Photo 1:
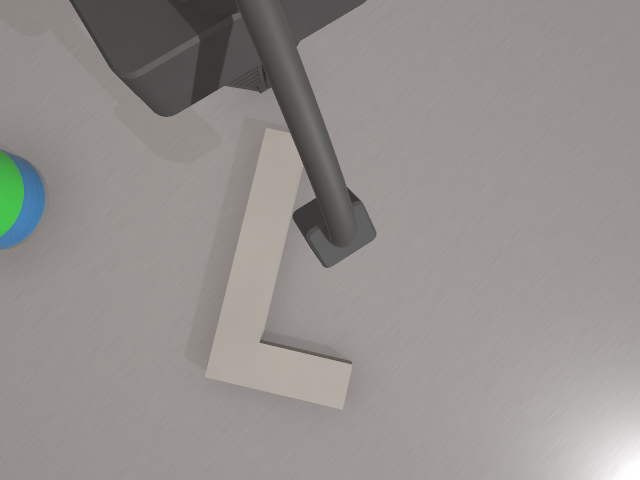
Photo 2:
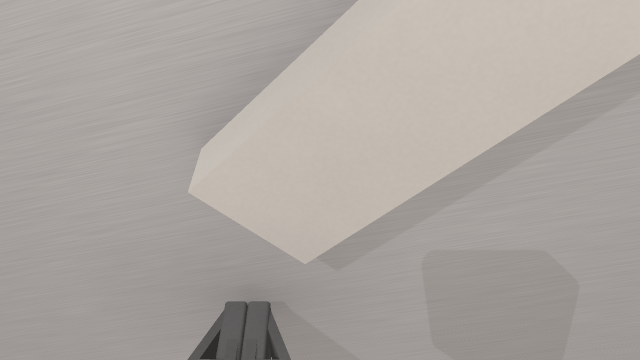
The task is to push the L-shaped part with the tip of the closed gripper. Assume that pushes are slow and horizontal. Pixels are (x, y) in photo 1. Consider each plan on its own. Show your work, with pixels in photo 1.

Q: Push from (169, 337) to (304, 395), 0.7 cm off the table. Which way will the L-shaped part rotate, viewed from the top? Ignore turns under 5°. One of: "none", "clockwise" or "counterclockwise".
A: Center of mass: (270, 286)
Looking along the push, its line passes 5.6 cm right of the center of mass.
Pushing on the right turns it counterclockwise.
Answer: counterclockwise

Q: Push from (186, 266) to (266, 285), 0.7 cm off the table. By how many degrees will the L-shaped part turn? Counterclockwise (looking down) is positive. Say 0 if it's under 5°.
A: Center of mass: (270, 286)
The line of the push goes through the center of mass.
That leaves almost no lever to turn it.
Answer: 0

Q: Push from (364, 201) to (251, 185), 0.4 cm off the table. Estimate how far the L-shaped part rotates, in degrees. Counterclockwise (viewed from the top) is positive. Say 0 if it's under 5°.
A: Center of mass: (270, 286)
Looking along the push, its line passes 6.5 cm right of the center of mass.
Pushing on the right turns it counterclockwise.
Answer: 21
